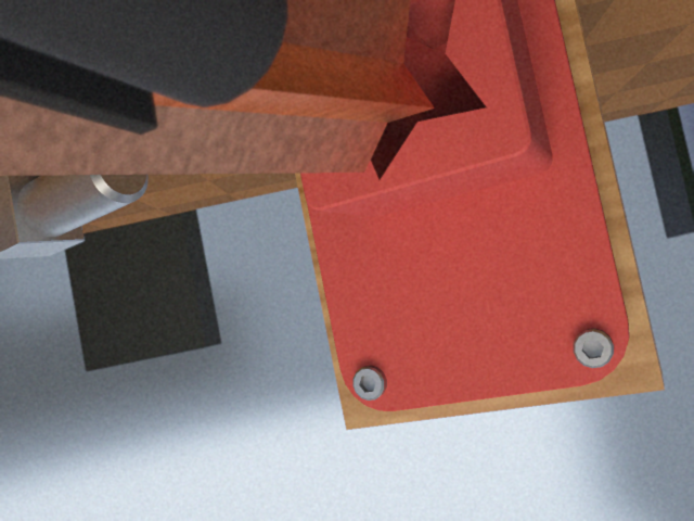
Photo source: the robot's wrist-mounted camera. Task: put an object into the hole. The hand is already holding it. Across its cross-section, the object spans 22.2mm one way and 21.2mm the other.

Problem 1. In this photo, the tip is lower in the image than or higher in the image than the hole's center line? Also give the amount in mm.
2.0 mm lower
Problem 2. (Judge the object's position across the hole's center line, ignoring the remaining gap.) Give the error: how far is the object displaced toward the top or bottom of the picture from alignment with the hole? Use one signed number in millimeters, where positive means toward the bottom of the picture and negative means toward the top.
+2.0 mm
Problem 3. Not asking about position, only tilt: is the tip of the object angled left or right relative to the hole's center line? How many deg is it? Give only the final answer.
19° right
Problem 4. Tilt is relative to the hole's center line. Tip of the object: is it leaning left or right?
Right.
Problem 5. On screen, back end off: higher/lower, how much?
Lower, 5°
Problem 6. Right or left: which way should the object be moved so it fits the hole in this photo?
right
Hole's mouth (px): (389, 73)
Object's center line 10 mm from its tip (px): (315, 75)
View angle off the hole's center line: 25°
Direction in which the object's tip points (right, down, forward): [0.68, -0.11, 0.72]
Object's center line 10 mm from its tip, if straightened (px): (338, 63)
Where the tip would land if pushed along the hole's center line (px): (380, 89)
